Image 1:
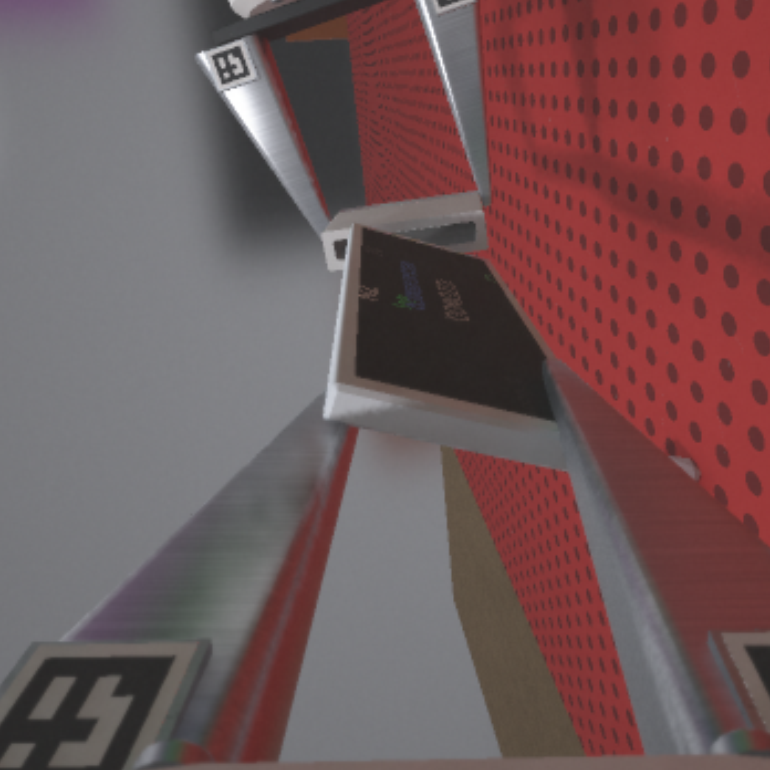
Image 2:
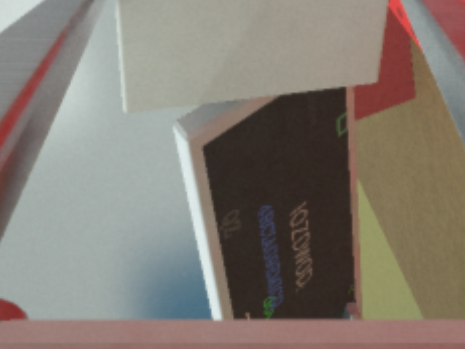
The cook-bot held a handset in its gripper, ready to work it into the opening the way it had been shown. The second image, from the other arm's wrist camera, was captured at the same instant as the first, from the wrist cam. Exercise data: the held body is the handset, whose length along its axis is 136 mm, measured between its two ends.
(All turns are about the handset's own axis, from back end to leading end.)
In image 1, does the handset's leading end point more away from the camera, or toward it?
Away
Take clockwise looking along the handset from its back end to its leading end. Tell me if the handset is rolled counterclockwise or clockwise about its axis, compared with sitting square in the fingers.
Clockwise
